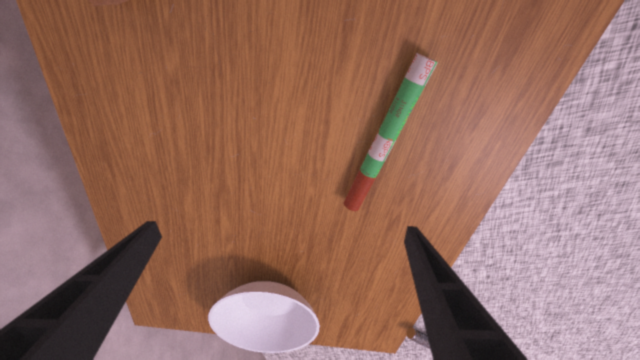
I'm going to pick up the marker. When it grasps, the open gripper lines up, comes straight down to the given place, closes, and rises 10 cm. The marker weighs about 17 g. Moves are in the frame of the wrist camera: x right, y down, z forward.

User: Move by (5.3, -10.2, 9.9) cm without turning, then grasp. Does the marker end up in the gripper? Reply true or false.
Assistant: false

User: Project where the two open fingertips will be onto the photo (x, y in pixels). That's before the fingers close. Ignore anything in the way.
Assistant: (318, 56) and (439, 57)
